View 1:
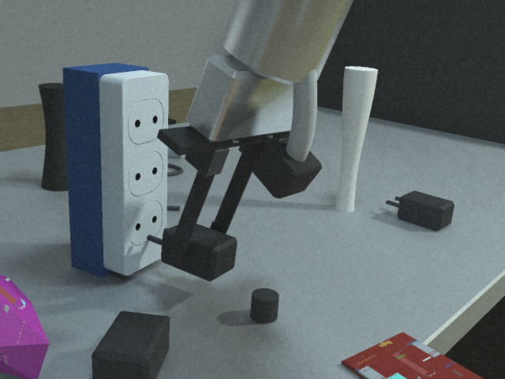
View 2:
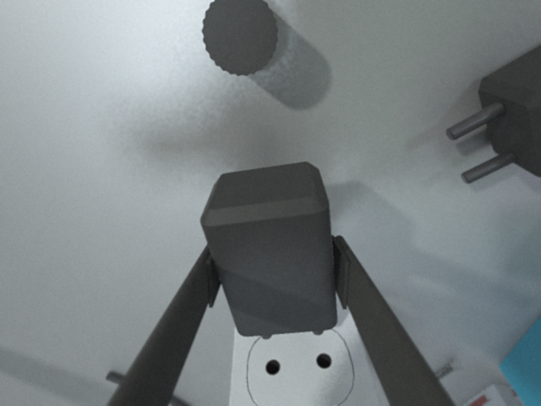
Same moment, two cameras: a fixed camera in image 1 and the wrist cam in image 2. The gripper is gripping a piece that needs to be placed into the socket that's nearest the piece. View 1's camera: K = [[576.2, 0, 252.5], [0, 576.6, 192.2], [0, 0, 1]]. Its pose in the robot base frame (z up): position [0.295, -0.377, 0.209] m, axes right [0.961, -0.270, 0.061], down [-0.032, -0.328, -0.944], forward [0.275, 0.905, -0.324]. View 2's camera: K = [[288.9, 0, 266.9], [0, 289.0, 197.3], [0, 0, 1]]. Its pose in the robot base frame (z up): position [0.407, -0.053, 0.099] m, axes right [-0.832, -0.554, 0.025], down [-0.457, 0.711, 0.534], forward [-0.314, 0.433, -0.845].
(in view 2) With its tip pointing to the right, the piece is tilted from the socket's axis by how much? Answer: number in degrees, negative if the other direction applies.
-1
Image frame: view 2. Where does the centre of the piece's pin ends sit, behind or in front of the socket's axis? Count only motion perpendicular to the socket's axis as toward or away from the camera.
behind
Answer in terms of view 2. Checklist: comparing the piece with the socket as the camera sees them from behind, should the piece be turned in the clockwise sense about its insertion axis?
No
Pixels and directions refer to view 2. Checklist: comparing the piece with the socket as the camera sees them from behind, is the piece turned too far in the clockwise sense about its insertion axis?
Yes
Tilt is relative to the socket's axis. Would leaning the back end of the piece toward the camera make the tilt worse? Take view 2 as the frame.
No
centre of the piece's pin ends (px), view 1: (156, 233)
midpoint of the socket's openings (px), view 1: (146, 223)
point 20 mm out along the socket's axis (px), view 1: (167, 229)
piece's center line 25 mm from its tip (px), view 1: (183, 243)
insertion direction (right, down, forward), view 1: [-0.86, -0.21, 0.46]
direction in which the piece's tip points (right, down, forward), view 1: [-0.85, -0.27, 0.46]
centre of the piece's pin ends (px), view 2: (292, 333)
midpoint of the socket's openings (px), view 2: (298, 364)
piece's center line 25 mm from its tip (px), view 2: (282, 284)
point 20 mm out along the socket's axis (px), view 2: (290, 332)
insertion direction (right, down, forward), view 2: [0.18, 0.83, 0.53]
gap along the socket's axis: 9.6 mm
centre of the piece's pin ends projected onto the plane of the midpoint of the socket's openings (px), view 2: (295, 347)
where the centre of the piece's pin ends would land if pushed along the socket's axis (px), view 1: (146, 230)
